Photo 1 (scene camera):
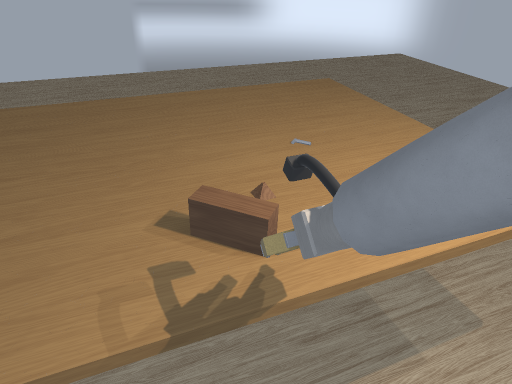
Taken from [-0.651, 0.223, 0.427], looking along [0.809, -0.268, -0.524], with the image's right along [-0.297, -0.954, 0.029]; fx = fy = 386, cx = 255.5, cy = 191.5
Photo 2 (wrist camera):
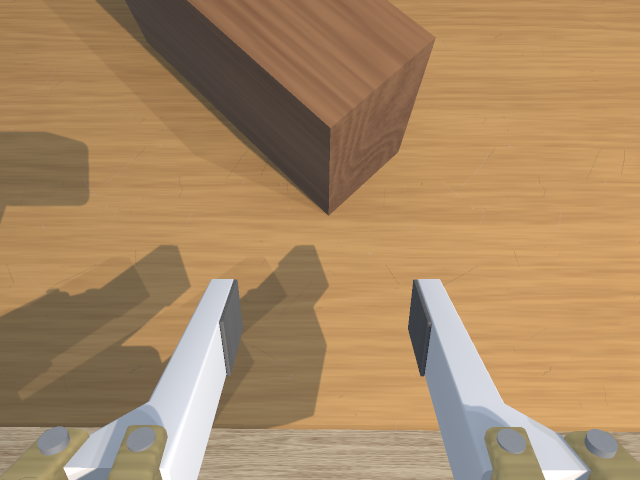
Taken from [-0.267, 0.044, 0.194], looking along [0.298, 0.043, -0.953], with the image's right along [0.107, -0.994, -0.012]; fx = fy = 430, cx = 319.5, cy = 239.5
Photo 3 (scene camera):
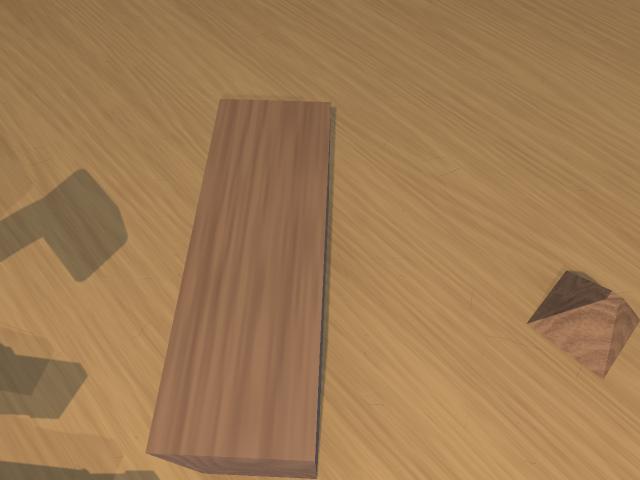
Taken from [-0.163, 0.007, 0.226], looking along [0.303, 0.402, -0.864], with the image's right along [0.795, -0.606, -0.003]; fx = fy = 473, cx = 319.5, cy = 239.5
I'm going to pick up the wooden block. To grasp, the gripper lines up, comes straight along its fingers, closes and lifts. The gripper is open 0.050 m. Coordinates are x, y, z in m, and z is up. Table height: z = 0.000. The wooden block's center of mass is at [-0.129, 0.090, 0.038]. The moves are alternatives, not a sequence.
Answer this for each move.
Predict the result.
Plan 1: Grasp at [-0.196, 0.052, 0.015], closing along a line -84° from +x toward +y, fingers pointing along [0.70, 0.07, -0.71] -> It slips out as the fingers close.
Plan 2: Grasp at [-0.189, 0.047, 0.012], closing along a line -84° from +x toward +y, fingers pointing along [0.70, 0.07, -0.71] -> It slips out as the fingers close.
